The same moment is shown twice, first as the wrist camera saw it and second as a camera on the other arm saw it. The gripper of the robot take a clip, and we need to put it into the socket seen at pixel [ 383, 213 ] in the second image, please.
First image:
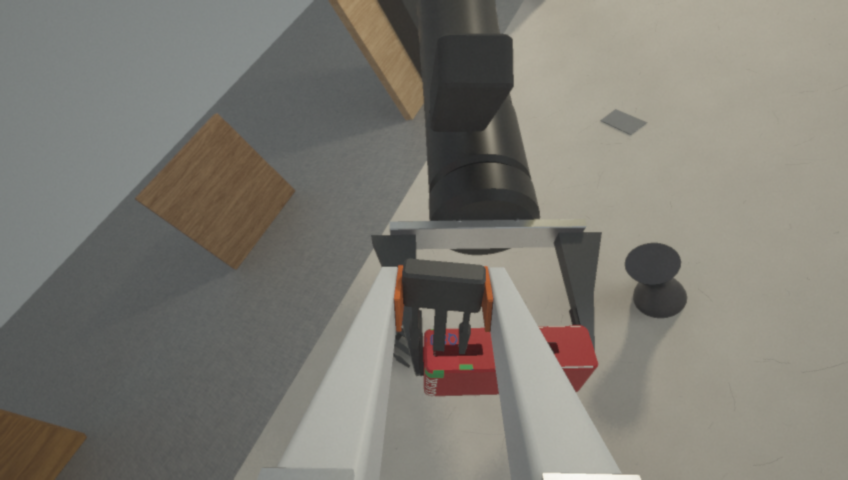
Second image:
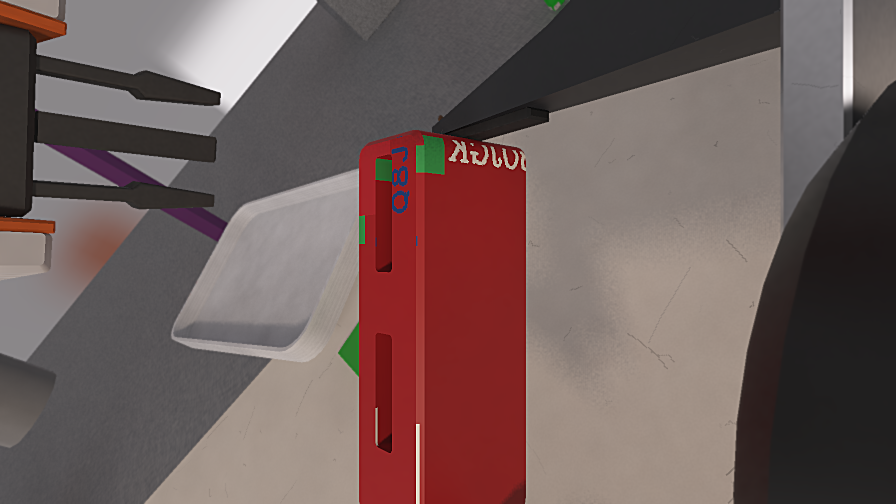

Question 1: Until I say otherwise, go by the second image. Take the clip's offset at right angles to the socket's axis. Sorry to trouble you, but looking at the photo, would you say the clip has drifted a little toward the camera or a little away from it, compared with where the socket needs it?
away

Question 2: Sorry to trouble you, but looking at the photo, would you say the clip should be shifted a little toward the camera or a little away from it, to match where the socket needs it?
toward

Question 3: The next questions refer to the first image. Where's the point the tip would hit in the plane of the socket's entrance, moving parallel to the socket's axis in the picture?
[435, 376]

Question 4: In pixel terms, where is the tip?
[438, 345]

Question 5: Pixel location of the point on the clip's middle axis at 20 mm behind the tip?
[441, 314]

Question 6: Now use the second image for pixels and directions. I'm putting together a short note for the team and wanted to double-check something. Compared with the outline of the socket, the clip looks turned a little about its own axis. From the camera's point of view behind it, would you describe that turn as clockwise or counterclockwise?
Clockwise

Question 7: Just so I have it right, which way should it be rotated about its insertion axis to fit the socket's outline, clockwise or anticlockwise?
Anticlockwise

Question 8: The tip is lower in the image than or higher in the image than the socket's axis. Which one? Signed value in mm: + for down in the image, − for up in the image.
-9.3

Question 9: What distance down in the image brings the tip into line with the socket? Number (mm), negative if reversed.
9.3

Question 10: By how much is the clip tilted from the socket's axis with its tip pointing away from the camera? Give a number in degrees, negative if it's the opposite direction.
6

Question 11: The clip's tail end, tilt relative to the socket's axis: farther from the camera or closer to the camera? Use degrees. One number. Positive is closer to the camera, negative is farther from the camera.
6

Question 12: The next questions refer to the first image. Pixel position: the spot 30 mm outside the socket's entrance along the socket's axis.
[463, 316]

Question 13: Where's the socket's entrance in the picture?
[457, 350]

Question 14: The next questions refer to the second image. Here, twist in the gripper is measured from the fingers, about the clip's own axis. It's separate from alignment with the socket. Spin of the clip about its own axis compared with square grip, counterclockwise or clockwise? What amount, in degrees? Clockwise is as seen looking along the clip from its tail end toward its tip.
5° clockwise

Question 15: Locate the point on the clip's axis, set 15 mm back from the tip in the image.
[119, 138]

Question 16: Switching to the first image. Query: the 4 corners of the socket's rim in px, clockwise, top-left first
[432, 344], [482, 343], [483, 355], [433, 356]

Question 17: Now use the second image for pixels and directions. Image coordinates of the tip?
[211, 150]

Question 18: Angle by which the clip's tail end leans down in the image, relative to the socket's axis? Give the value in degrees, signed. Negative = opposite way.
-1

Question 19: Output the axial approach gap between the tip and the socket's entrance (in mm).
29.5

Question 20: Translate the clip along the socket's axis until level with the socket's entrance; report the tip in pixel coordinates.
[352, 165]

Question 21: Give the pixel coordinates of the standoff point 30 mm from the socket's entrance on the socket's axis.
[230, 205]

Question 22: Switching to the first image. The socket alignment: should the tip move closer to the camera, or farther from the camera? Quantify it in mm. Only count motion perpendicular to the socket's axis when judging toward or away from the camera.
14.2 mm farther

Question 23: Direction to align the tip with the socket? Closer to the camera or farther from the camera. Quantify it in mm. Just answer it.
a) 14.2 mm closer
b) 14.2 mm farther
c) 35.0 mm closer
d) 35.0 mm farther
b

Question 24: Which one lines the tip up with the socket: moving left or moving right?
right
